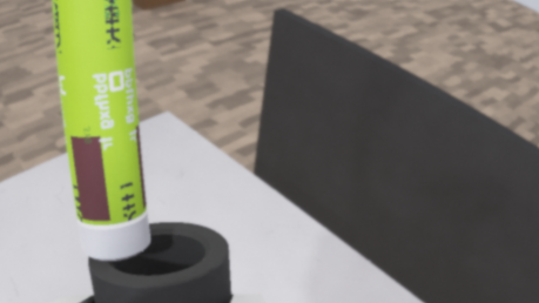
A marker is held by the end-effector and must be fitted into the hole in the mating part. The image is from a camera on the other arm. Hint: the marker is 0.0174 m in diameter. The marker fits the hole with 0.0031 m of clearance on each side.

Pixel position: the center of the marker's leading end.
(116, 246)

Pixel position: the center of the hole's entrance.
(157, 250)

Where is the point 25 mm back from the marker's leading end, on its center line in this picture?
(104, 149)

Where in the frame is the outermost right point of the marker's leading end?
(146, 242)

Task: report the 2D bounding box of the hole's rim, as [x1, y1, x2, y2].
[111, 230, 205, 273]

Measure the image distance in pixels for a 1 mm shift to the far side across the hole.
1.8

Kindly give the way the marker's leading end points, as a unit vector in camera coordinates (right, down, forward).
[0.00, 0.91, 0.42]

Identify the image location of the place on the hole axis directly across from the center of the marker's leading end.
(157, 246)

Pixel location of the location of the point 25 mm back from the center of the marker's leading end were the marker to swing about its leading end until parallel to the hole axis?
(104, 149)
